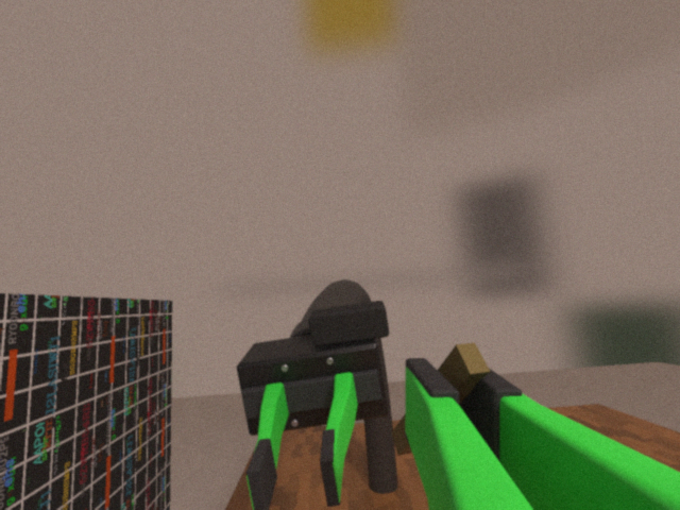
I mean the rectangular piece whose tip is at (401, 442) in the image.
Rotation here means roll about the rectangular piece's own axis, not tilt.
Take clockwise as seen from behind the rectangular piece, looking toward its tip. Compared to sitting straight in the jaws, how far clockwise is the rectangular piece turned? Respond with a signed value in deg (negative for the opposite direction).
-10
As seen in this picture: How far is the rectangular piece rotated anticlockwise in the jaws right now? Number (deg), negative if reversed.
+10
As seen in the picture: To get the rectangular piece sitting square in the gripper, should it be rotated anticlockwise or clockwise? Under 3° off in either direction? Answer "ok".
Clockwise
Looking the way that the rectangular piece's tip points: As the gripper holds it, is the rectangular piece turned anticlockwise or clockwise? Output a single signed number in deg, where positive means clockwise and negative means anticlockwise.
-10
